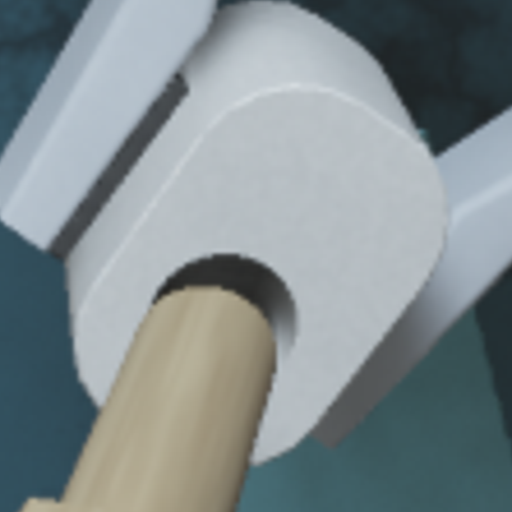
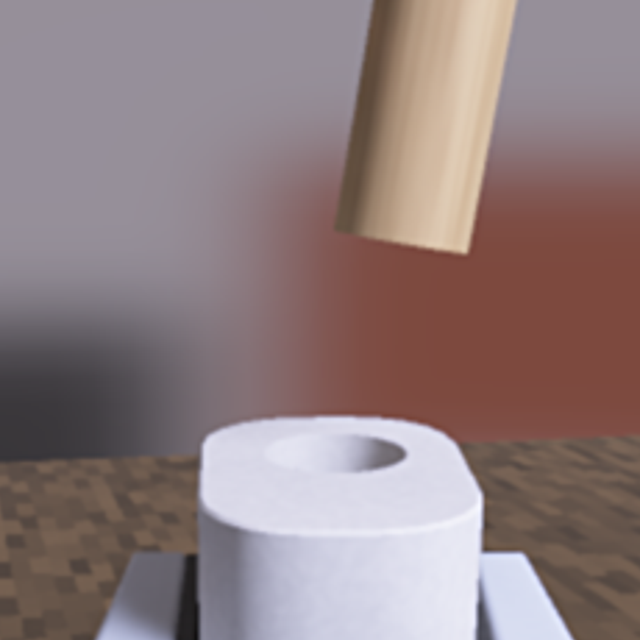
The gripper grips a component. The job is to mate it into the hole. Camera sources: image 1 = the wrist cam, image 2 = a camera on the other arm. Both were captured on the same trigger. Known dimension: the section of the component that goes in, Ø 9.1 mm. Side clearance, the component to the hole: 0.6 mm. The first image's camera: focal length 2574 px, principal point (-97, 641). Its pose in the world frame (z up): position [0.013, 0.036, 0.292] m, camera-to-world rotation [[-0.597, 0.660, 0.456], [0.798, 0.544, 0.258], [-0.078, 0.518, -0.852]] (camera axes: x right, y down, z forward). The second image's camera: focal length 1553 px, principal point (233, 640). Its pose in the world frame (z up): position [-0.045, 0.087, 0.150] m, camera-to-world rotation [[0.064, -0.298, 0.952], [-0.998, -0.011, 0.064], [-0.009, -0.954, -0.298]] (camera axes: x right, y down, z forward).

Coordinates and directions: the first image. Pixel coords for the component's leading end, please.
(204, 357)

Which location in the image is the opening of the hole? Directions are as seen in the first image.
(221, 326)

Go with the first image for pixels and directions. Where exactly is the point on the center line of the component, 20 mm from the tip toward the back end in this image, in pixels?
(158, 482)

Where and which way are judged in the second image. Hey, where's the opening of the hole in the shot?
(335, 452)

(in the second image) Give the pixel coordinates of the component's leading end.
(399, 241)

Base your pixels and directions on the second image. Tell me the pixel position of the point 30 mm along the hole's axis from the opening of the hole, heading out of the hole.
(344, 2)

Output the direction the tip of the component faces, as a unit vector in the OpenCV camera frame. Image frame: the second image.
[-0.16, 0.95, 0.27]

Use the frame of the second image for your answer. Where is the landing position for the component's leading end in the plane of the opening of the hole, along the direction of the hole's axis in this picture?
(392, 457)

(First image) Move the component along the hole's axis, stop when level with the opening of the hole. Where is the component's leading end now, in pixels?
(186, 279)

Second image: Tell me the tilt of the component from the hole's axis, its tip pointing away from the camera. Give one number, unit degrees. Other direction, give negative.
-8

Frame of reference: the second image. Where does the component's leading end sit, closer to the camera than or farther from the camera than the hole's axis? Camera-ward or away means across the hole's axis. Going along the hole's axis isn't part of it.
closer

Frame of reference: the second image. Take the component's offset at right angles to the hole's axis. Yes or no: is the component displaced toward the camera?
Yes

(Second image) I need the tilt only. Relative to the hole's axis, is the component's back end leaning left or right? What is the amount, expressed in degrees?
right, 9 degrees

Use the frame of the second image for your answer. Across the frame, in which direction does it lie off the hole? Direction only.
right
